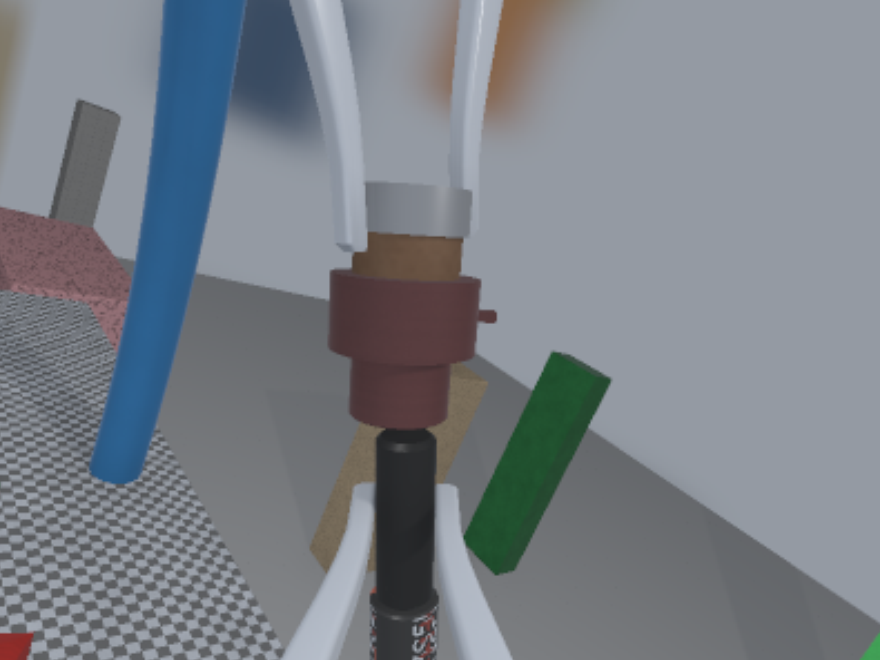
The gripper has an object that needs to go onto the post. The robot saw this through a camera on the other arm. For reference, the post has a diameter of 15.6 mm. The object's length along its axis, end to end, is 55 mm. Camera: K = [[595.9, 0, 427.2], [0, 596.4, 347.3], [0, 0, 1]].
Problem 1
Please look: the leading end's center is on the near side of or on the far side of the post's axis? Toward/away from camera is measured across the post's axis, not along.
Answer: Far side
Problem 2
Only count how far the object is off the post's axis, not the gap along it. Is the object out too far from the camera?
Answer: Yes
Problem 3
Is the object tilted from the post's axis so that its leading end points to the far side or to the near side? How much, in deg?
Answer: Near side, 2 degrees
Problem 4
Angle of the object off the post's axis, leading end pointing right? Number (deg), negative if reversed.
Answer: -3
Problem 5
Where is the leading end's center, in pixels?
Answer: [398, 413]
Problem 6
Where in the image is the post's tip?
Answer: [406, 434]
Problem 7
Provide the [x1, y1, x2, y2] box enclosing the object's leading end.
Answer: [348, 399, 447, 430]
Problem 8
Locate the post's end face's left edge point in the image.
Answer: [380, 434]
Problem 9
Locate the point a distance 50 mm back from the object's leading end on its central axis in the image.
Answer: [409, 210]
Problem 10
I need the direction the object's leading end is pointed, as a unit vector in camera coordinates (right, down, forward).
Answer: [-0.07, 0.98, 0.20]
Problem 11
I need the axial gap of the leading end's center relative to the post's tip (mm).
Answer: 4.6 mm
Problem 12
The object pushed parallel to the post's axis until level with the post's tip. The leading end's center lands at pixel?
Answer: [398, 430]
